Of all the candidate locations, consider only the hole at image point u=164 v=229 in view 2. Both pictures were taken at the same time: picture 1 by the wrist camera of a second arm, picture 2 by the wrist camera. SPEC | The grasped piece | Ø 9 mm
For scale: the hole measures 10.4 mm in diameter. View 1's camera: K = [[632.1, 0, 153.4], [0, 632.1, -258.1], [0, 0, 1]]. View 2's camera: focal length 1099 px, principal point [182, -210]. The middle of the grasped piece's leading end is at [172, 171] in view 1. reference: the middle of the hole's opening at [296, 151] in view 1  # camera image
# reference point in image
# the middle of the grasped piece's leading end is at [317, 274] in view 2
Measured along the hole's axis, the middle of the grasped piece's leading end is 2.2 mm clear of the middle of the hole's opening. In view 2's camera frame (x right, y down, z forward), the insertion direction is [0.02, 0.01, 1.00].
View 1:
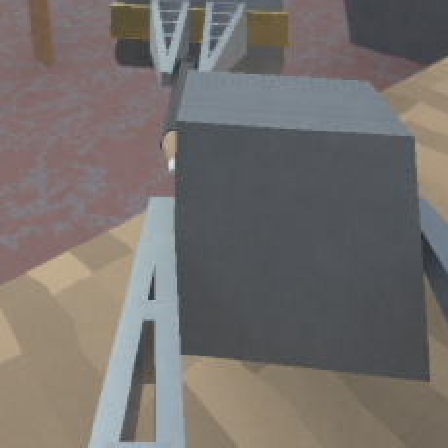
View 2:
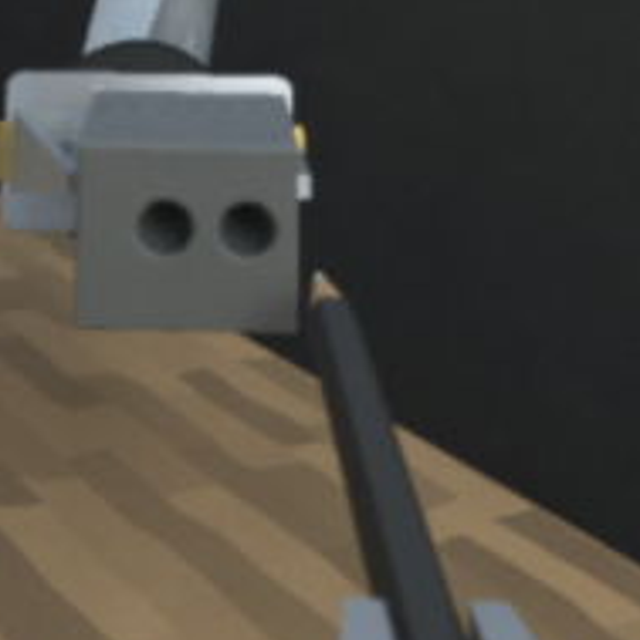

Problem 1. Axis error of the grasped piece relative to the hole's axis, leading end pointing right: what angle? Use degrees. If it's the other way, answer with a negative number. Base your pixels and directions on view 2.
-1

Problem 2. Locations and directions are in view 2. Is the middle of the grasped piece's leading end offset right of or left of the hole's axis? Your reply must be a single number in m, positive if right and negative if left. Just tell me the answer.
0.0275

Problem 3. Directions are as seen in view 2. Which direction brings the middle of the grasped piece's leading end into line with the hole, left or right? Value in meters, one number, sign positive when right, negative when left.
-0.0275

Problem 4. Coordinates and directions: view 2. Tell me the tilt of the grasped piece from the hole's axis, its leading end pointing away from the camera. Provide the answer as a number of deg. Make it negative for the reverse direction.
-1

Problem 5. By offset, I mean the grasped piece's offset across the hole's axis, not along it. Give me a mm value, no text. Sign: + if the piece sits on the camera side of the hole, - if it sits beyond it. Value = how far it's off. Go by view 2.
-9.5

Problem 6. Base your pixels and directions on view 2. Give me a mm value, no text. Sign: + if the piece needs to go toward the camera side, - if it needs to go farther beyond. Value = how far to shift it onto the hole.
9.5
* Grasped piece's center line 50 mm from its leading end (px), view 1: [181, 110]
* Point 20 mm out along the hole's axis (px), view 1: [288, 122]
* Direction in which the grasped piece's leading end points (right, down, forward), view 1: [-0.08, -0.27, -0.96]
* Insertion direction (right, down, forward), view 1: [-0.11, -0.25, -0.96]
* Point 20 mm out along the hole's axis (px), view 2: [160, 276]
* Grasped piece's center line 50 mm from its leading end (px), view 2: [365, 438]
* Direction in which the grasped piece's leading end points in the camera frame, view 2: [-0.01, -0.01, 1.00]
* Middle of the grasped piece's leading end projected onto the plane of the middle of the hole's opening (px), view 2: [316, 269]
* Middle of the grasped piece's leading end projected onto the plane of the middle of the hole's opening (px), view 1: [172, 175]

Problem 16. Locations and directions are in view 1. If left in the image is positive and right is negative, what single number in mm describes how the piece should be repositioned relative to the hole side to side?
-28.4 mm
